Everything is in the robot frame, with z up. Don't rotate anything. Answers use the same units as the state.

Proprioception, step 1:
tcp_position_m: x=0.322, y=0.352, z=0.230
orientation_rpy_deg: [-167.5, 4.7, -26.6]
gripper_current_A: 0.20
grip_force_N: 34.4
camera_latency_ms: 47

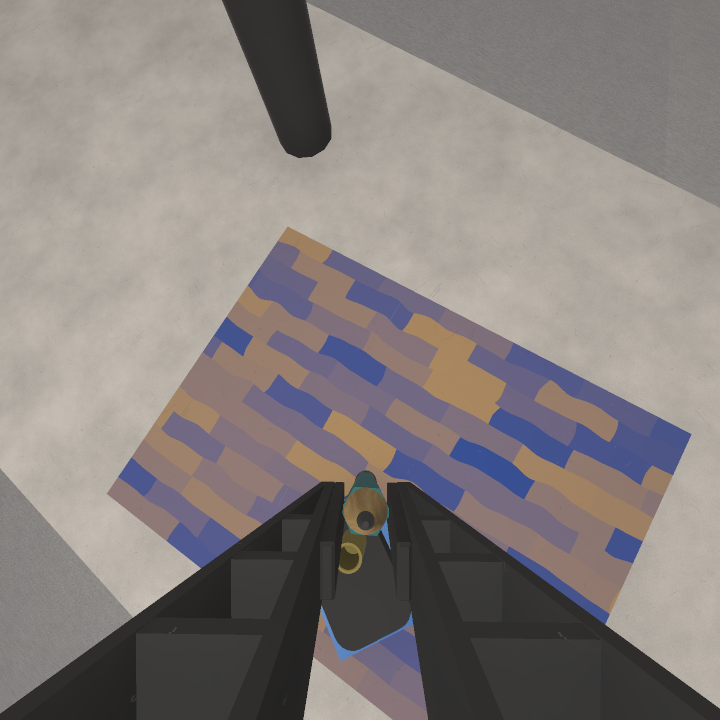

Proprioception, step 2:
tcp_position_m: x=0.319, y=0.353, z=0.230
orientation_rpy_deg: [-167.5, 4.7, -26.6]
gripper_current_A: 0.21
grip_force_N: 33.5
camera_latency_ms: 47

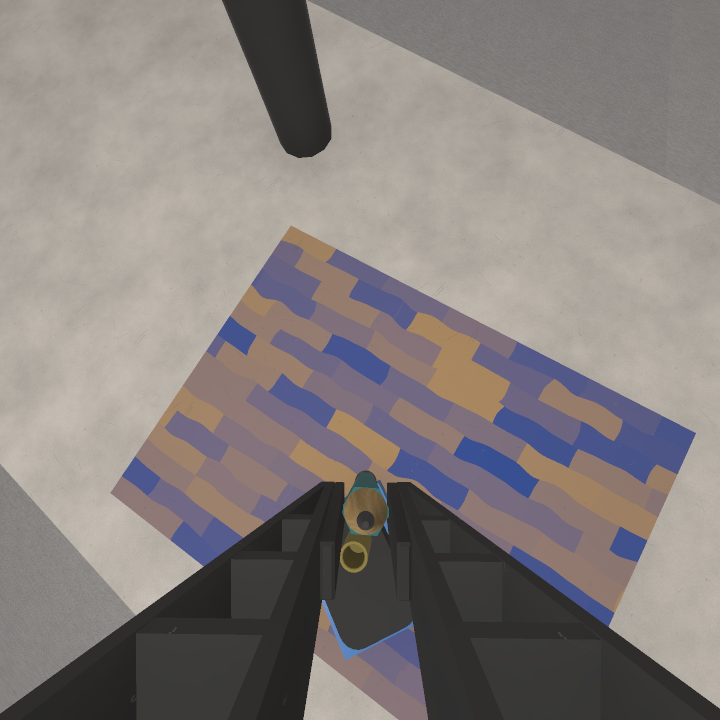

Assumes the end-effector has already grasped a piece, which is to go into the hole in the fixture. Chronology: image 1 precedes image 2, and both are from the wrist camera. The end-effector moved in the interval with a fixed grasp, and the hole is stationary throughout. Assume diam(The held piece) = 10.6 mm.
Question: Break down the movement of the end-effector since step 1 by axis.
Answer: x=-0.003, y=0.001, z=0.000
